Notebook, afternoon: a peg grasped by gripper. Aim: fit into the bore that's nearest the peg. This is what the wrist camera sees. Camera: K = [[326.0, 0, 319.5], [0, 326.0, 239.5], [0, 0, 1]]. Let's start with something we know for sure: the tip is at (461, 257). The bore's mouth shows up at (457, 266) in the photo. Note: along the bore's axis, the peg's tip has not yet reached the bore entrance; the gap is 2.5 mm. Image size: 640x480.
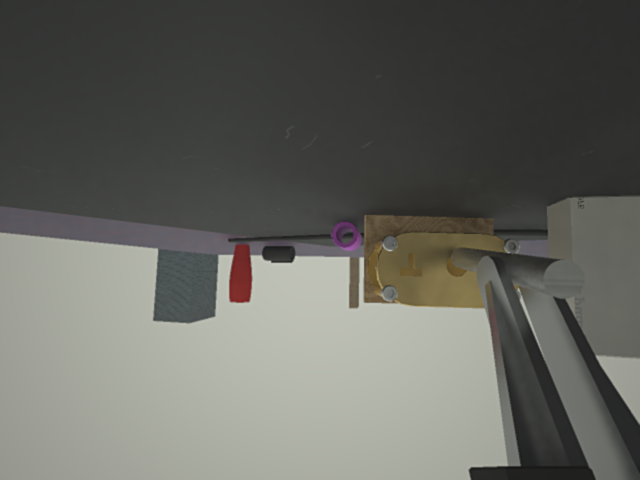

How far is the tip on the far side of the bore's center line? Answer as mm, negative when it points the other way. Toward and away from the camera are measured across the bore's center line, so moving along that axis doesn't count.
1.3
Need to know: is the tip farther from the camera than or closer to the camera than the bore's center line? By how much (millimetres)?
Farther, 1.3 mm
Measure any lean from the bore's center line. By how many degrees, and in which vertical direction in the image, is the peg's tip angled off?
6° up
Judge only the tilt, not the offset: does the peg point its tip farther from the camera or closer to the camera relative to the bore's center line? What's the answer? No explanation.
Farther
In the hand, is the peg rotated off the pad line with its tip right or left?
Right
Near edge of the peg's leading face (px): (451, 258)
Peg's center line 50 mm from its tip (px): (528, 271)
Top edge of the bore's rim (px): (456, 255)
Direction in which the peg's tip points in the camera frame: [0.07, -0.02, 1.00]
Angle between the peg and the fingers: 53°
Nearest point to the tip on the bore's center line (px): (459, 265)
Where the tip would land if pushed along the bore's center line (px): (459, 257)
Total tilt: 8°
